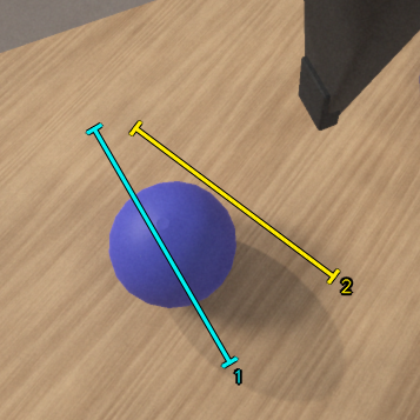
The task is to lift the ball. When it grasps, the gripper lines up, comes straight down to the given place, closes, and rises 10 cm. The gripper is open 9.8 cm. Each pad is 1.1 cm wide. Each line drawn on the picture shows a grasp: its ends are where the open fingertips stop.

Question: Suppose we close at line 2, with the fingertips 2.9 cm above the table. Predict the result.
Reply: A finger catches its edge, and pushes it aside.
